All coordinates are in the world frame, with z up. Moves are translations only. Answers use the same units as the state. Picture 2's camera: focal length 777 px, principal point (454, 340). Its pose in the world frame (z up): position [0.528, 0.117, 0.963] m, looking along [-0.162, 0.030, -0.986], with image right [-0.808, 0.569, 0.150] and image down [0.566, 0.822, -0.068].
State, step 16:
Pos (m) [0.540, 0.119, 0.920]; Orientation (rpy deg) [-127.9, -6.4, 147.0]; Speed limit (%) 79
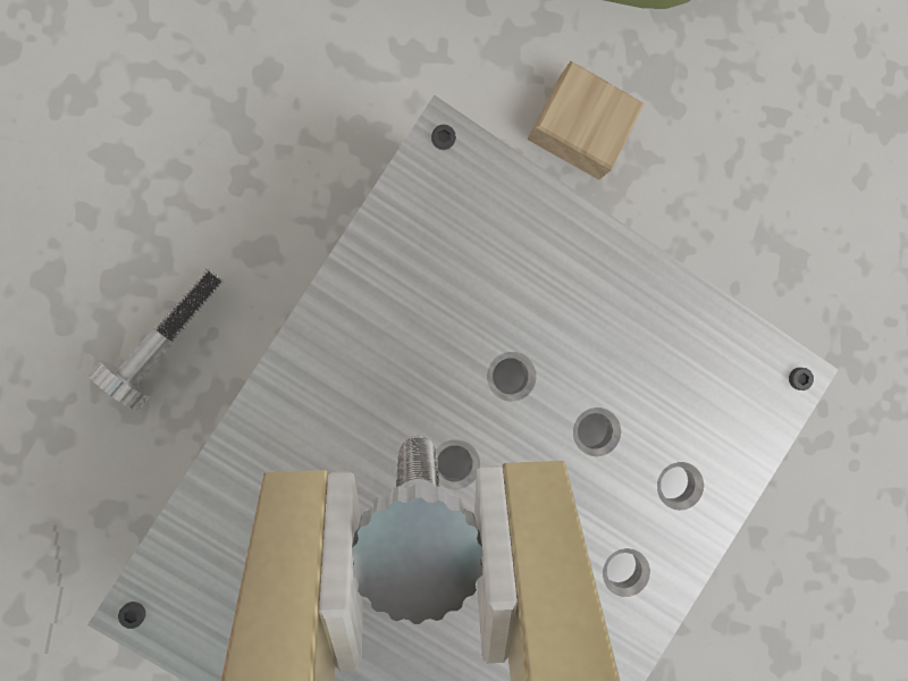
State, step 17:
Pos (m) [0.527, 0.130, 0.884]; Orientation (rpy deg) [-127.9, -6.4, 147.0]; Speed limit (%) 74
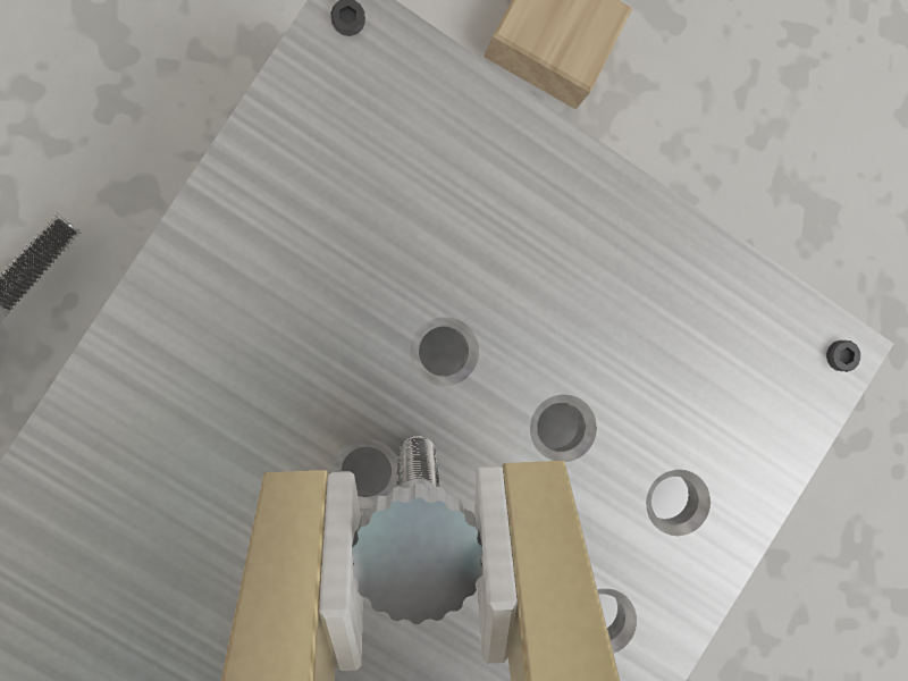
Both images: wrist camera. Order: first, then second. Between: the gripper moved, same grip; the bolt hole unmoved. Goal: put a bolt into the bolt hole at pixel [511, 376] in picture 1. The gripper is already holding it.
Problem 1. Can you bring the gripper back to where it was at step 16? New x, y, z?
[0.540, 0.119, 0.920]
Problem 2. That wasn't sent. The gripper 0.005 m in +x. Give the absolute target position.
[0.532, 0.130, 0.884]
